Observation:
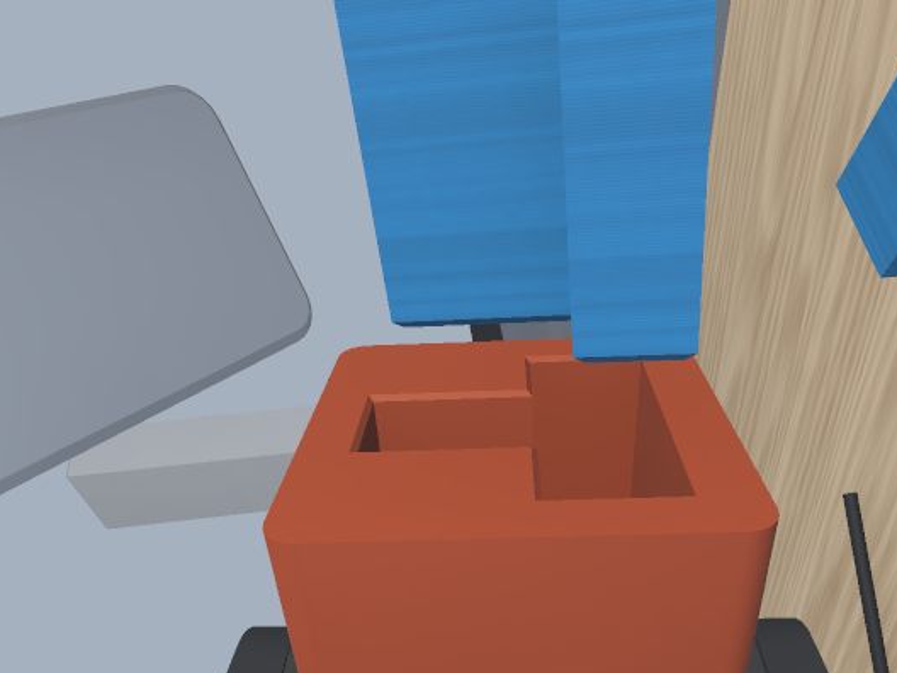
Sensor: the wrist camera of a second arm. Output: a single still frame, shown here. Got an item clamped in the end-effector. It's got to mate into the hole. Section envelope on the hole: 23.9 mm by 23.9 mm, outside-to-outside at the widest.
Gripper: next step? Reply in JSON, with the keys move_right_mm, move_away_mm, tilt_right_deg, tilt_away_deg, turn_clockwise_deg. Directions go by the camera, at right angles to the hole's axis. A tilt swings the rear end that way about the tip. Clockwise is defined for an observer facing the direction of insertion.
{"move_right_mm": -2.2, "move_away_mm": 0.0, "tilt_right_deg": 4, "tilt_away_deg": 1, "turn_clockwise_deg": -9}
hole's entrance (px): (513, 416)
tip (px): (541, 309)
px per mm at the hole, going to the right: 12.6
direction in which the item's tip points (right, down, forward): [0.11, 0.83, 0.55]
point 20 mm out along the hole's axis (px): (507, 140)
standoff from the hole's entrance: 9 mm
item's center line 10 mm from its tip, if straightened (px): (541, 161)
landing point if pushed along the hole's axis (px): (541, 416)
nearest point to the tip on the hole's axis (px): (511, 310)
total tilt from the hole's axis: 4 degrees
